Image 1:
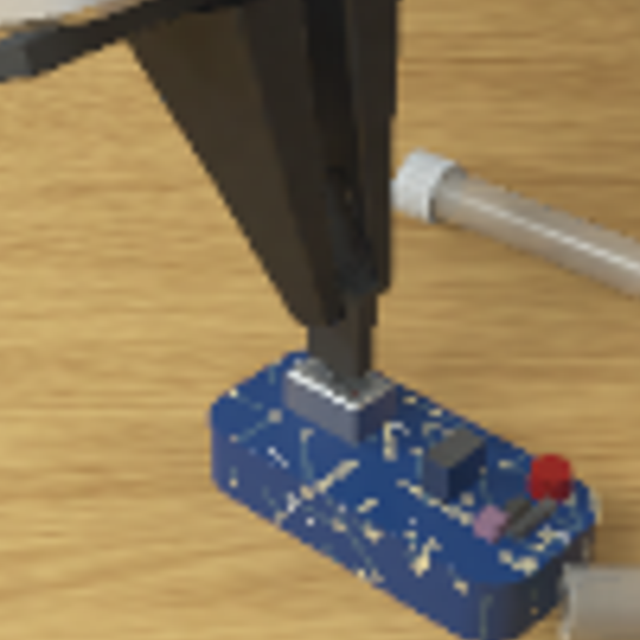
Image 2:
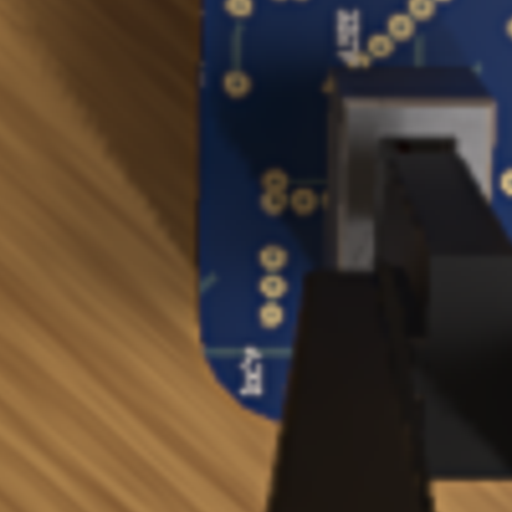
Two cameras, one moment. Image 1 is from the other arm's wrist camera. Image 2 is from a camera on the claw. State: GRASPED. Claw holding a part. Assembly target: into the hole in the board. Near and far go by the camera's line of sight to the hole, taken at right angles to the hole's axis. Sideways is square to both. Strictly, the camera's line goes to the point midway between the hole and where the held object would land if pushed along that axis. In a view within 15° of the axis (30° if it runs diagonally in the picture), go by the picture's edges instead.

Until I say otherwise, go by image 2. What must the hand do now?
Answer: It's lined up and straight, so guide it straight in.
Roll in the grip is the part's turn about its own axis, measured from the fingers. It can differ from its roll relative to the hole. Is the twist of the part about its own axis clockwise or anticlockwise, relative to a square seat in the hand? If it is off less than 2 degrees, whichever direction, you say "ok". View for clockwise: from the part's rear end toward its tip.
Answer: ok
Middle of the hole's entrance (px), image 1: (340, 376)
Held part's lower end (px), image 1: (340, 362)
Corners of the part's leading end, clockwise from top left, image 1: (306, 356), (326, 343), (375, 369), (355, 382)
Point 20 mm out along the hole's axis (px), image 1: (342, 285)
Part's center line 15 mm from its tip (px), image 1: (342, 294)
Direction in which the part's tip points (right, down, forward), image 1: [-0.08, 0.73, 0.68]
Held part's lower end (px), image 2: (422, 236)
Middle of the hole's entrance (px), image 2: (415, 219)
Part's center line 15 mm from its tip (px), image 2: (465, 338)
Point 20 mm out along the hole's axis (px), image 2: (470, 353)
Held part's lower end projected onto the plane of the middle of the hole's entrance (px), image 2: (415, 218)
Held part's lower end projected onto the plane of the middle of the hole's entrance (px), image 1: (340, 376)
